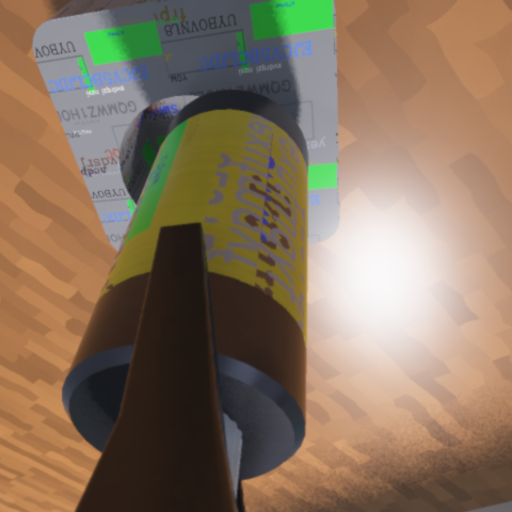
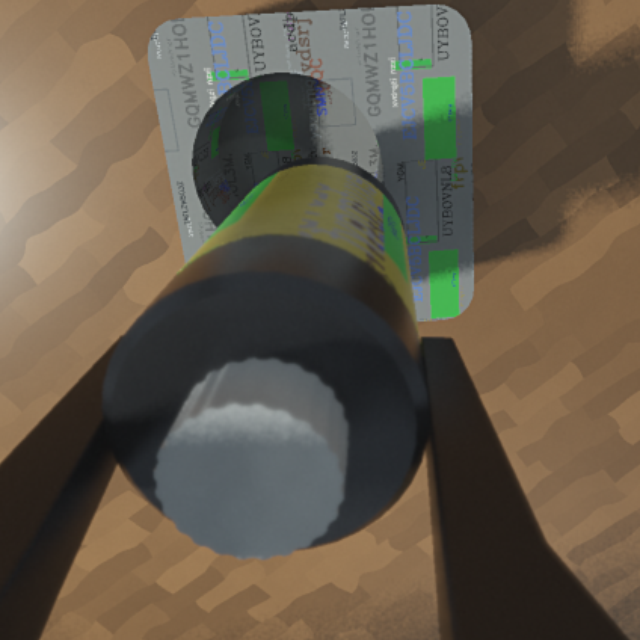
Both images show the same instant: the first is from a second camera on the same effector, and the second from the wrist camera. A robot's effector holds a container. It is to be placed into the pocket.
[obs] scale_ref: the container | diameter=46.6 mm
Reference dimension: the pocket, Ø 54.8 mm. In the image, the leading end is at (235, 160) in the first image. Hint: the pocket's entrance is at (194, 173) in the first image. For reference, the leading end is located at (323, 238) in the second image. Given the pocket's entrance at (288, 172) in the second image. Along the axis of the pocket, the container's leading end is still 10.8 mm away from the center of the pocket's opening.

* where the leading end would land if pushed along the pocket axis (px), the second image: (324, 228)
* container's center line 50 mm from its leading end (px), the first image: (215, 261)

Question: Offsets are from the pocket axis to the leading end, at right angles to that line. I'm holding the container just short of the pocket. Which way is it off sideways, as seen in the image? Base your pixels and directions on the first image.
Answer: Right.

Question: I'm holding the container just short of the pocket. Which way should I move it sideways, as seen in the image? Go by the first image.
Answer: Left.
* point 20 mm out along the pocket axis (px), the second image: (281, 186)
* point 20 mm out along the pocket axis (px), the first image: (184, 204)

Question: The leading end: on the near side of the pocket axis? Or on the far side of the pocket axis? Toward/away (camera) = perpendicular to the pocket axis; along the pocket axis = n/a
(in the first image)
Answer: near side

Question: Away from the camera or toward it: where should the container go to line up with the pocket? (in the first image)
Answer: Away from it

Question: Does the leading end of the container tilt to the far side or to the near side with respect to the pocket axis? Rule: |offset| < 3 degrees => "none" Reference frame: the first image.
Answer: none

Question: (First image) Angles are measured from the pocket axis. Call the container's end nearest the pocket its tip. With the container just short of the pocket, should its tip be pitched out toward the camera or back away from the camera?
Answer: Back away from the camera
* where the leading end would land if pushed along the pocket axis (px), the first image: (238, 144)

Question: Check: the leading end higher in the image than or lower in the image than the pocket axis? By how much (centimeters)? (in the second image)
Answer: lower, 1.7 cm

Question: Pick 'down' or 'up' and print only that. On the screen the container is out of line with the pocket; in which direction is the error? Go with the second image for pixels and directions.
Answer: down
